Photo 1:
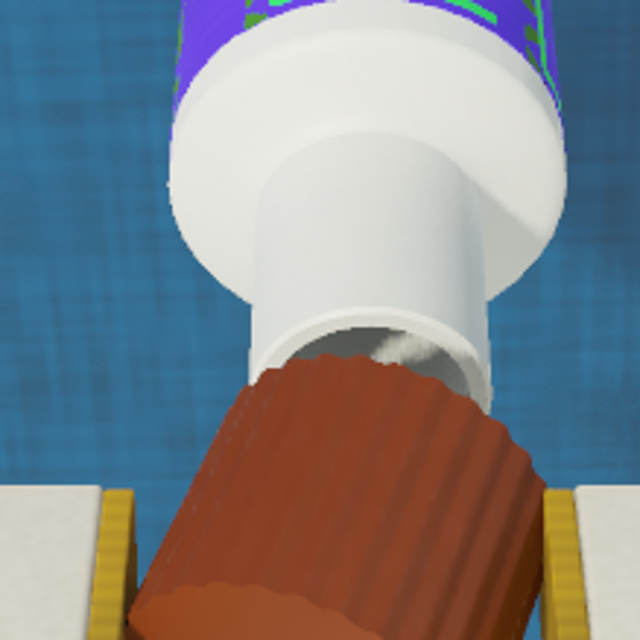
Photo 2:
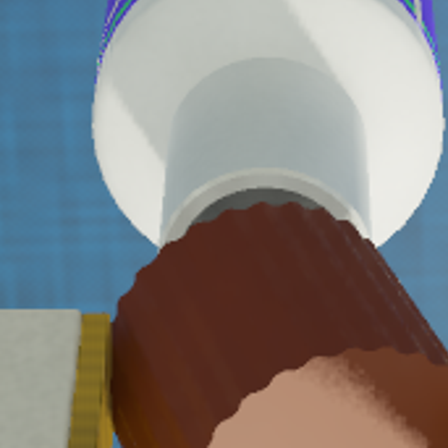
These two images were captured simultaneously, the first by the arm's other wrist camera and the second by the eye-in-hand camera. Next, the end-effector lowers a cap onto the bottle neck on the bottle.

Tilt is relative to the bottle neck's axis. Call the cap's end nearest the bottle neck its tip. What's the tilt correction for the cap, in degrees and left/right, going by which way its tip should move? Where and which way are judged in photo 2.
19° right
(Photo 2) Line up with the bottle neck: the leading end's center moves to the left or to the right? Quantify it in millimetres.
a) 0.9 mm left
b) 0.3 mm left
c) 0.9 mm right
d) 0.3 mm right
c
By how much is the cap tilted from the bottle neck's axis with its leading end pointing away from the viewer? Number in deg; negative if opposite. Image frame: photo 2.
1
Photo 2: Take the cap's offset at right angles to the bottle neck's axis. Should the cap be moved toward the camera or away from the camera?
toward the camera
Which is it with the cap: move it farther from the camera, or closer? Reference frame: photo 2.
Move it closer to the camera, 0.9 mm.
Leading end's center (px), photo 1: (386, 488)
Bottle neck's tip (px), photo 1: (370, 400)
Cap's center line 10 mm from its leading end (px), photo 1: (331, 619)
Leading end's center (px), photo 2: (250, 344)
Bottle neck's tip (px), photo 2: (265, 267)
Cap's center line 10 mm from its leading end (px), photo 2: (300, 432)
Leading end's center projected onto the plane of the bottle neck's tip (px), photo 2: (252, 278)
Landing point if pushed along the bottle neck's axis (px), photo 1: (384, 390)
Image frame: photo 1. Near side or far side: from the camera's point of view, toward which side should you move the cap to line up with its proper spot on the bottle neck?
Far side
